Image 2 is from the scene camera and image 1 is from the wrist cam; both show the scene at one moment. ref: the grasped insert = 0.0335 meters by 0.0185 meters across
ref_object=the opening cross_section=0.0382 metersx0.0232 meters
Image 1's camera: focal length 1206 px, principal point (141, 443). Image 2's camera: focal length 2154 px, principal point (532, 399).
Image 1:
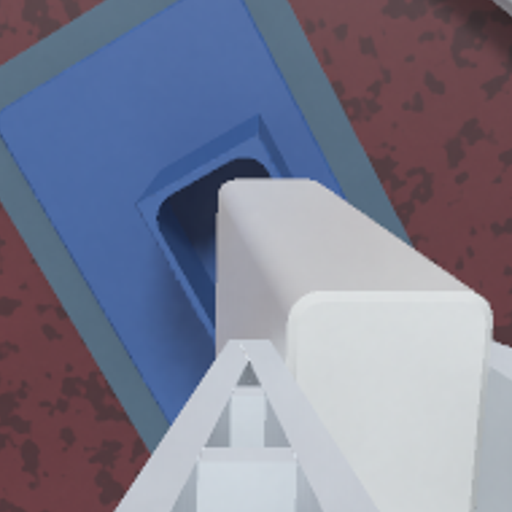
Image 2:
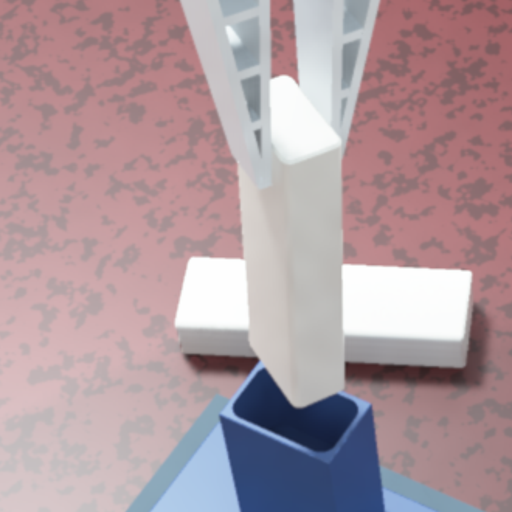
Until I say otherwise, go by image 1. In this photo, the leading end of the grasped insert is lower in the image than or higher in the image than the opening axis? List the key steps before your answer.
Tip at (268, 276), opening at (248, 266)
Gap along the axis ≈ 18.4 mm
Pushed straight in, it lands at (268, 258)
Its miss has a component of 8.8 px toward the top of the picture
Scale that way ≈ 5.22 px/mm
Offset = 8.8 / 5.22 = 1.7 mm
Answer: Higher

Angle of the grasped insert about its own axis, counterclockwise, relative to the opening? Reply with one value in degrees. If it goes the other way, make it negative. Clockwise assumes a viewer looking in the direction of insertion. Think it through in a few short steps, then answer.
Across its tip, its midline runs from (220, 276) to (316, 276)
Matched to the opening, that would run from (226, 299) to (311, 252)
So it's rolled about 30° clockwise
Answer: -30

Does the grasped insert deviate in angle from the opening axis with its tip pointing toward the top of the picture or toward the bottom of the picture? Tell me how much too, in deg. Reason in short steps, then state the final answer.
Tip at (268, 276)
50 mm back along its center line: (305, 339)
If it were straight, that would be at (270, 345)
The difference has a component of 6.5 px toward the top of the picture
At about 7.14 px/mm, that's 6.5 / 7.14 = 0.9 mm
Its tail end leans asin(0.9 / 50) = 1° that way, so its tip points toward the bottom of the picture
Answer: Down, 1 deg

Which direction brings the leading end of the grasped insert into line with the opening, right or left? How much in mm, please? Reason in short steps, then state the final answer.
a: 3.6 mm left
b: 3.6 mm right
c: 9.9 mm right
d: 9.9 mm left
Tip at (268, 276), opening at (248, 266)
Gap along the axis ≈ 18.4 mm
Pushed straight in, it lands at (268, 258)
Its miss has a component of 19.0 px right
Scale that way ≈ 5.27 px/mm
Offset = 19.0 / 5.27 = 3.6 mm
Answer: a

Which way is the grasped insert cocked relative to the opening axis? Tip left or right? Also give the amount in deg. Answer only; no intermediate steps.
Left, 5 deg

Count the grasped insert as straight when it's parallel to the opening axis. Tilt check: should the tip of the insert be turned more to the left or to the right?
right
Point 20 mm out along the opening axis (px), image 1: (247, 287)
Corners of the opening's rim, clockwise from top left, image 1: (146, 208), (254, 146), (349, 323), (243, 379)
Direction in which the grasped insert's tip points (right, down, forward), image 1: [0.00, -0.30, 0.95]
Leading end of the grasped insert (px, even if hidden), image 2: (296, 365)
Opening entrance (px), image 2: (295, 408)
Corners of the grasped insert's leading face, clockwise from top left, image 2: (250, 342), (296, 323), (344, 389), (297, 408)
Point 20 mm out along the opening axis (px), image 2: (288, 370)
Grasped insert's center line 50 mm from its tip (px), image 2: (292, 255)
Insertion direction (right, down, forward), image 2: [0.01, 0.60, 0.80]
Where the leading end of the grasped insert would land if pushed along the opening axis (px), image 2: (302, 400)
